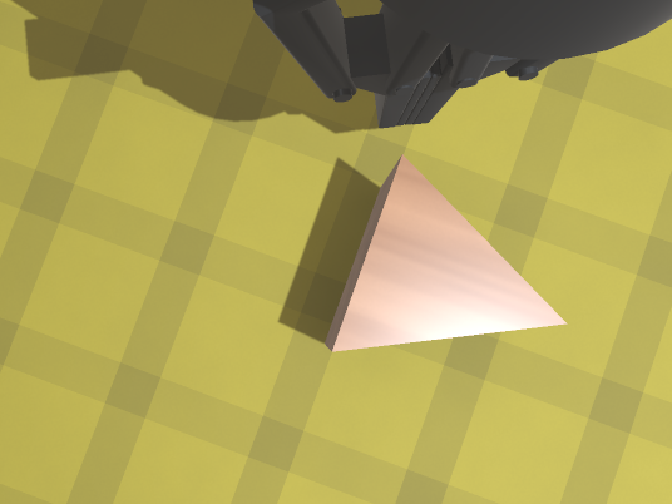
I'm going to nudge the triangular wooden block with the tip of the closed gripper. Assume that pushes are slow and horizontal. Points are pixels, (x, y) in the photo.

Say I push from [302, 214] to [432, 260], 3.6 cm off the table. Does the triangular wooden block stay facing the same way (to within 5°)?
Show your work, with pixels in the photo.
In the photo, it goes mostly right.
The center of mass is at [417, 280]. Projected to the push's height, it's at [429, 277].
The push's line passes above the center of mass.
Pushing right, above the center of mass, turns it clockwise.
Answer: No
